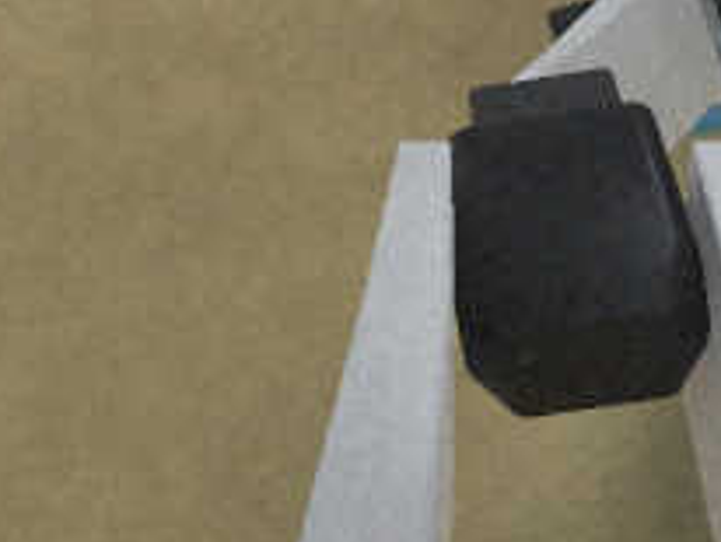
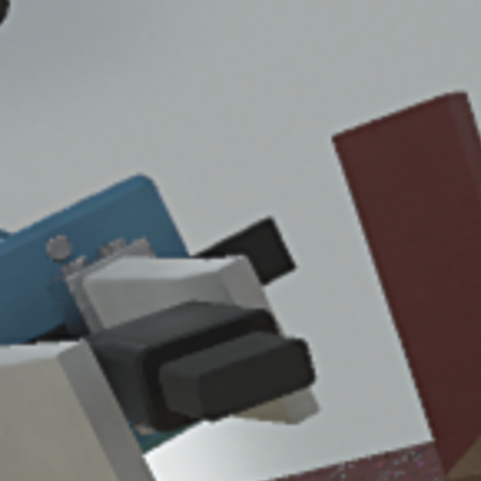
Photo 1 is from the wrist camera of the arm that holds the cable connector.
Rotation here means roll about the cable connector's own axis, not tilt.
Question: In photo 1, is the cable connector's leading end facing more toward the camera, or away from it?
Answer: away

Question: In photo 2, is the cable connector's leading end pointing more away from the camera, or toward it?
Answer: toward

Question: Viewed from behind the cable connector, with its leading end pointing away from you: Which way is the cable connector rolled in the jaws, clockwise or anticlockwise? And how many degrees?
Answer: 9° anticlockwise
